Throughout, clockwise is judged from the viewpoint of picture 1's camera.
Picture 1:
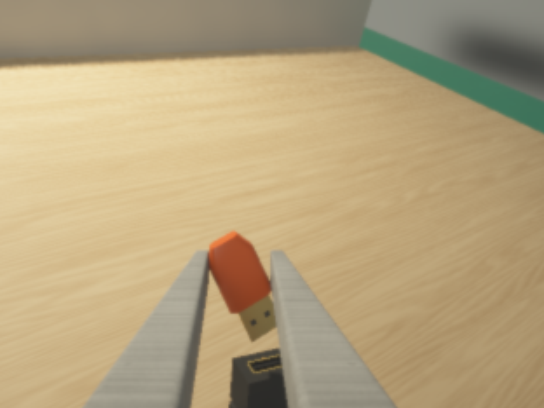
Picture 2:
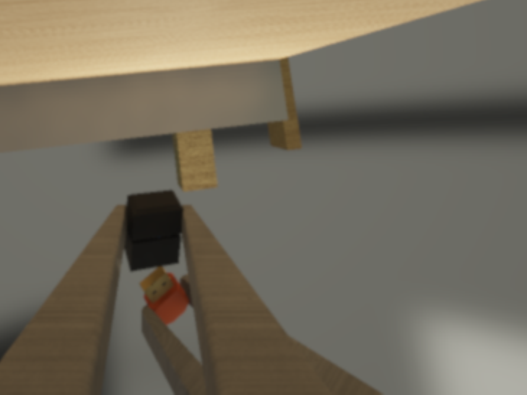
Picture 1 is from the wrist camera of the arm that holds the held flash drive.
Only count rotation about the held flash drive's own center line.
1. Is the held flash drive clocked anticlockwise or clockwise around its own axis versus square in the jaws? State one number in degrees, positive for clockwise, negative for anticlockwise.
-12
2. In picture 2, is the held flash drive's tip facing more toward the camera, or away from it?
Toward
